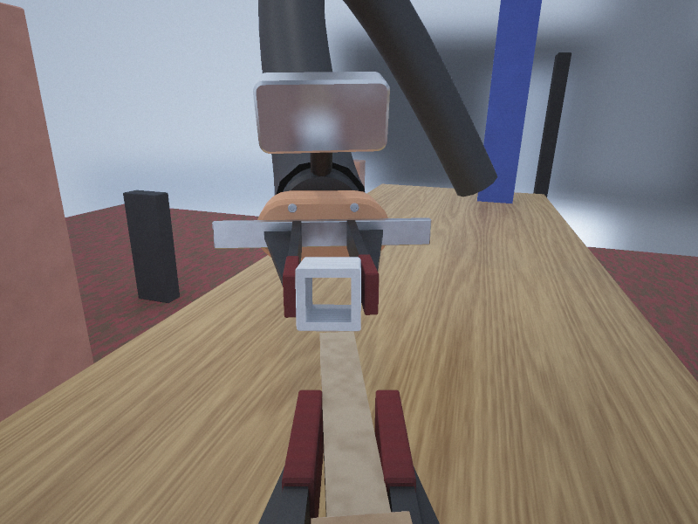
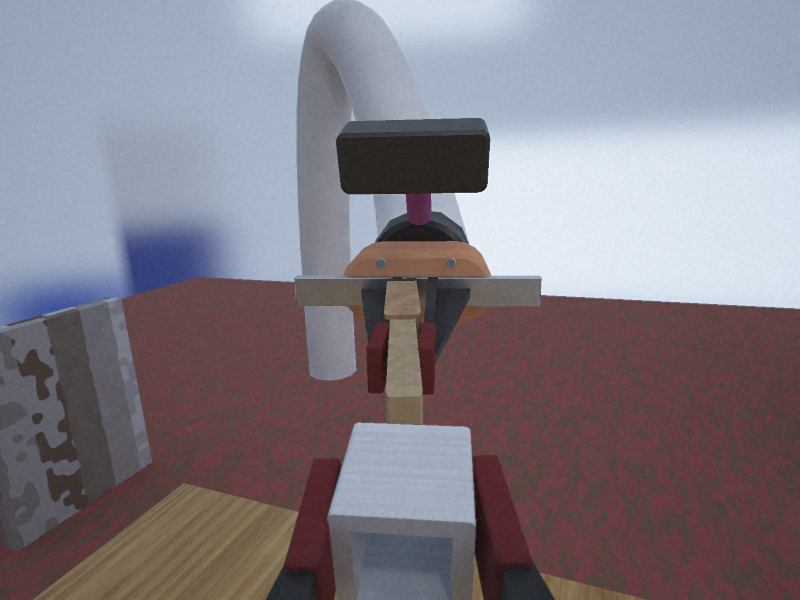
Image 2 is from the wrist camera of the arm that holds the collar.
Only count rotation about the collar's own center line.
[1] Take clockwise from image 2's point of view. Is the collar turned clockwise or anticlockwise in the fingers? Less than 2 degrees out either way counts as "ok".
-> ok
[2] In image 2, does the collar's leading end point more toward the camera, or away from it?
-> Away
